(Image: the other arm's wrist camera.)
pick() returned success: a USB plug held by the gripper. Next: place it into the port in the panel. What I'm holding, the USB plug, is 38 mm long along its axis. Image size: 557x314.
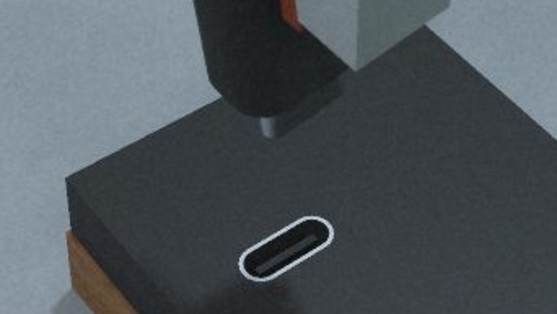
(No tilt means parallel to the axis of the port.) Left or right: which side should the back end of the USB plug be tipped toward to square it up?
Right
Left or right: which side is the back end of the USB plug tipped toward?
Left
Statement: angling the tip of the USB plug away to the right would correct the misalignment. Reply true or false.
false
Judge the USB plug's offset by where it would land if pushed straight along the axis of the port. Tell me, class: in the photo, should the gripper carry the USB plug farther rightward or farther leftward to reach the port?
It should carry it farther leftward.
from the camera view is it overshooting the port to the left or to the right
to the right
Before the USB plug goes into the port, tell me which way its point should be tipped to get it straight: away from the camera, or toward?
Toward
